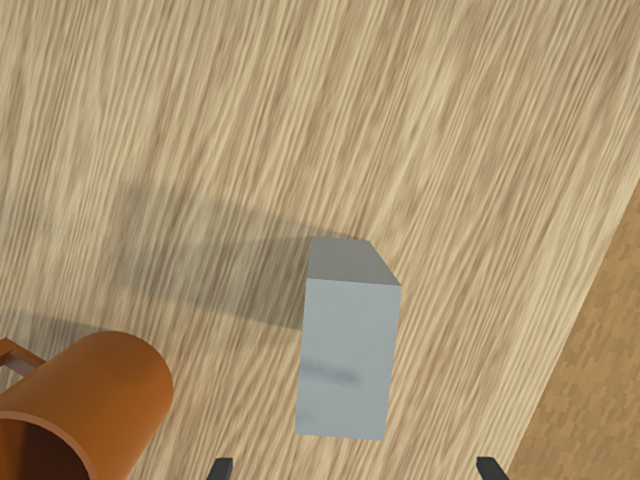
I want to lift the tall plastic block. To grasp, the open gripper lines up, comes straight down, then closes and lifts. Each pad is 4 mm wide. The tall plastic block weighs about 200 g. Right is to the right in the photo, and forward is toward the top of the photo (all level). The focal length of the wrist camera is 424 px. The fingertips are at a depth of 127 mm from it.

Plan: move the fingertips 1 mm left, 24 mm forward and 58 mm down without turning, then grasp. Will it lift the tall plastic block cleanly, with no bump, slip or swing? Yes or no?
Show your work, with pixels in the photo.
Open fingertips: [255, 319] and [427, 318]
Their height above the table: 82 mm
Way in: clear.
The fingers overlap it by 24 mm from their tips.
Width at the pads: 34 mm
Once gripped, the pads press on it about 5° from head-on.
Weight: about 200 g
Center of mass: [339, 315], 8 mm horizontally from the middle of where it's gripped
The pads can hold that.
Answer: Yes
